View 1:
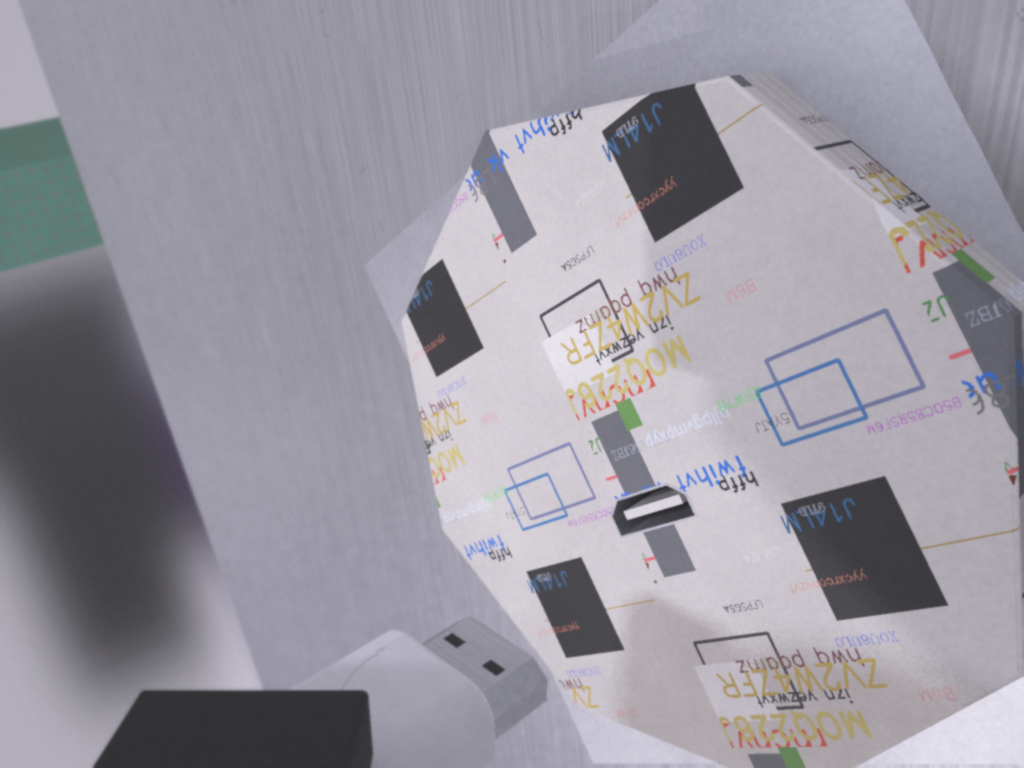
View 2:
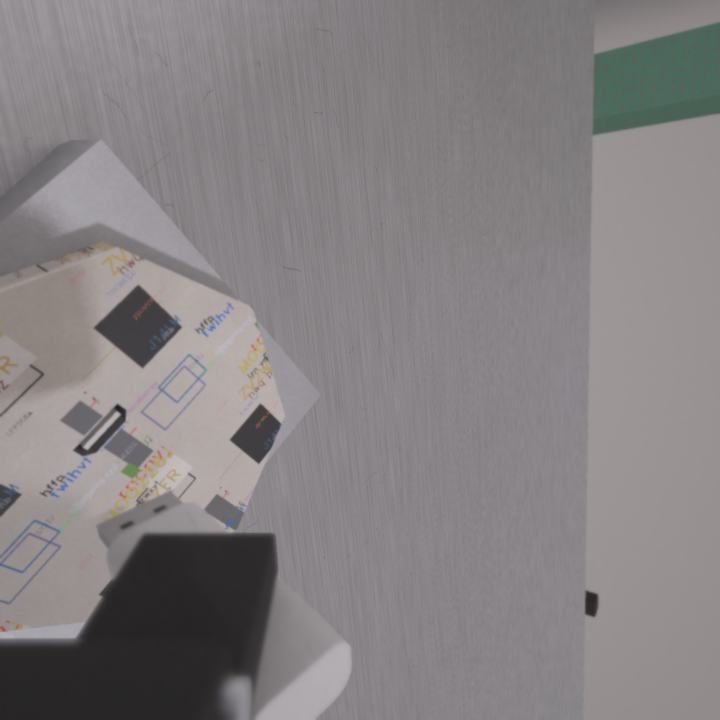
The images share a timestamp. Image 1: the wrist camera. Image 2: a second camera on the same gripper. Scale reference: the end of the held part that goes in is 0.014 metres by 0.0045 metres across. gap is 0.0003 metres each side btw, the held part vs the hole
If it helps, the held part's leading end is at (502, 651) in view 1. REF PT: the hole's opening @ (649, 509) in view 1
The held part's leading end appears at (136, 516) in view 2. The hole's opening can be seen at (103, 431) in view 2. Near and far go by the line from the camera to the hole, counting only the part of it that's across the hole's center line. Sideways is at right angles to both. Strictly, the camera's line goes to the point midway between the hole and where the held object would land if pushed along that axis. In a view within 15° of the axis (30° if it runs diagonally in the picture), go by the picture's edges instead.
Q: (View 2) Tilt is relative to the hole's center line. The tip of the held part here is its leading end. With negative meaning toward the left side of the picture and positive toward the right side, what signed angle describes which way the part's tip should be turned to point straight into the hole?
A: +2°

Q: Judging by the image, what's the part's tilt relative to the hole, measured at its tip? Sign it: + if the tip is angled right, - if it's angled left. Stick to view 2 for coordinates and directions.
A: -2°

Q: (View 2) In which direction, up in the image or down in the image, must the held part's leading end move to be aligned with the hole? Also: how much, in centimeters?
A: 0.02 cm up

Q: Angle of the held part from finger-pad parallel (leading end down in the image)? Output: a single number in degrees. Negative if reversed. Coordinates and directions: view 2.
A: 1

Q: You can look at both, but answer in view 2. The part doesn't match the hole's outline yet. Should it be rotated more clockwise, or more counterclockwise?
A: It should be rotated more counterclockwise.

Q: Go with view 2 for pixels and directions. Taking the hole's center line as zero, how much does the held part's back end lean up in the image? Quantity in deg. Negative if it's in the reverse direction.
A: 1

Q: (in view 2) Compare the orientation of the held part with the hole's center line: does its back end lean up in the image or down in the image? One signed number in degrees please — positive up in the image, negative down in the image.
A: 1

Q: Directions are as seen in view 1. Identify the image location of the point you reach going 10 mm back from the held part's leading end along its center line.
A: (433, 698)

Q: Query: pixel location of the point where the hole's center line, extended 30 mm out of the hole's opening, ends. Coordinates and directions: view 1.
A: (505, 603)

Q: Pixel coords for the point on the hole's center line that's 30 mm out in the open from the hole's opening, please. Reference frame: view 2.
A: (152, 486)

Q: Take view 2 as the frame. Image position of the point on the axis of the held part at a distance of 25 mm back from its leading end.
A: (201, 589)

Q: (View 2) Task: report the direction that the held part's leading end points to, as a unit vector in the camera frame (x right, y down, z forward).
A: [-0.71, -0.25, 0.66]

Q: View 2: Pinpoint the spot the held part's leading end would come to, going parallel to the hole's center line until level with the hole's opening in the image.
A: (77, 440)

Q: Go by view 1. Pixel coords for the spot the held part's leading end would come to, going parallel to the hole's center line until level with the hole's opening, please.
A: (683, 523)
